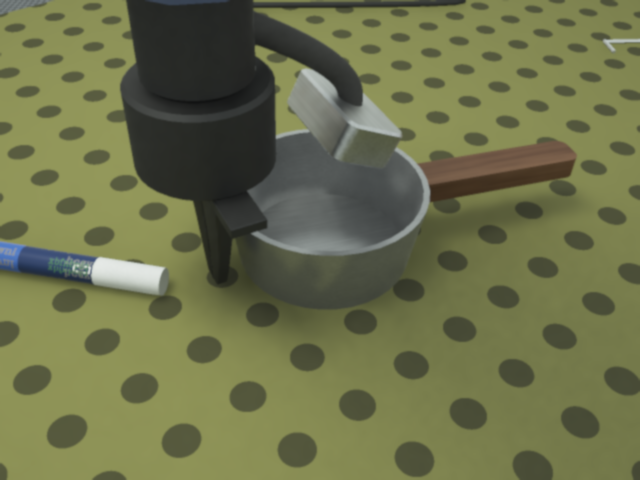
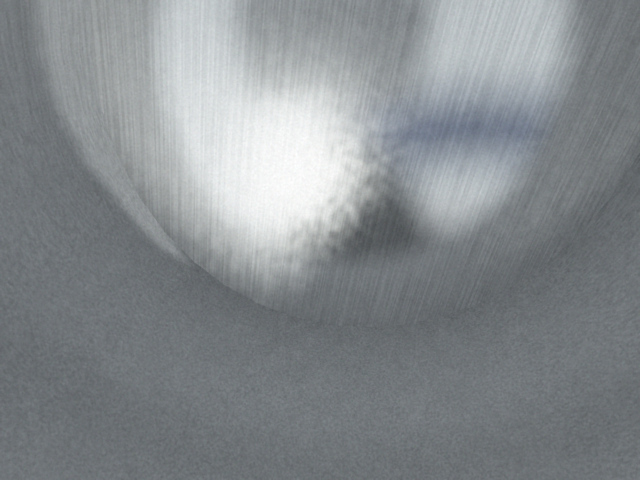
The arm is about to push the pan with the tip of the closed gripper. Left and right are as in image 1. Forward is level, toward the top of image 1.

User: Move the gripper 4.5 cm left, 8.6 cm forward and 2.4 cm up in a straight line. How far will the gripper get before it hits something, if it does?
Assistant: All the way
